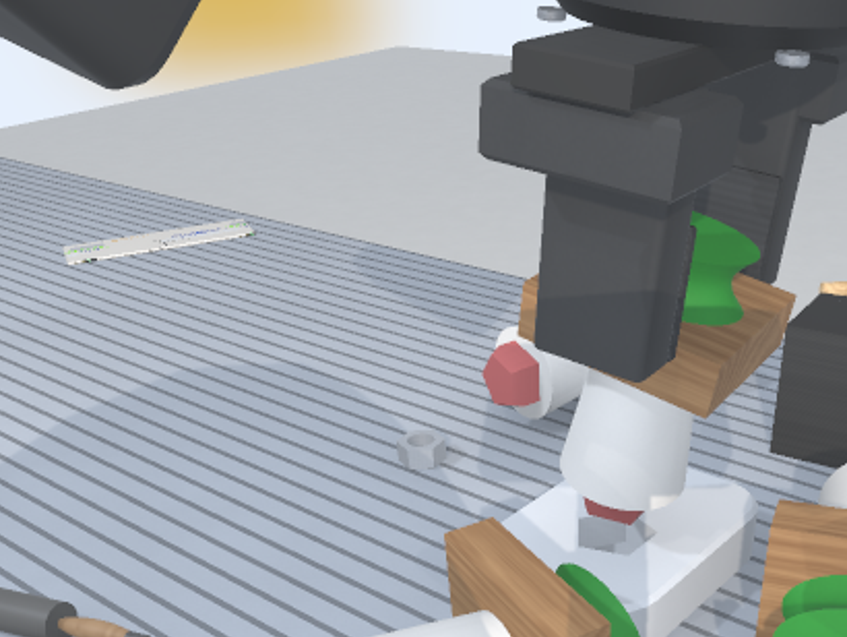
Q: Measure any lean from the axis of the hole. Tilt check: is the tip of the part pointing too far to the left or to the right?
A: left
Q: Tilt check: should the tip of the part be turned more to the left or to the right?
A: right
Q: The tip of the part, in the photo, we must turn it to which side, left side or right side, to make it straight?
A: right
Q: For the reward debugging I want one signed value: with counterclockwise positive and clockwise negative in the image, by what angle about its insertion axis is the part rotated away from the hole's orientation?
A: 6°
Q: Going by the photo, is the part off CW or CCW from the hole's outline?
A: It's off 6° CCW.
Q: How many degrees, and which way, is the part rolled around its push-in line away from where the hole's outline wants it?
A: 6° counterclockwise.
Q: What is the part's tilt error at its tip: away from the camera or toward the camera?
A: The tip is off by 7° away from the camera.
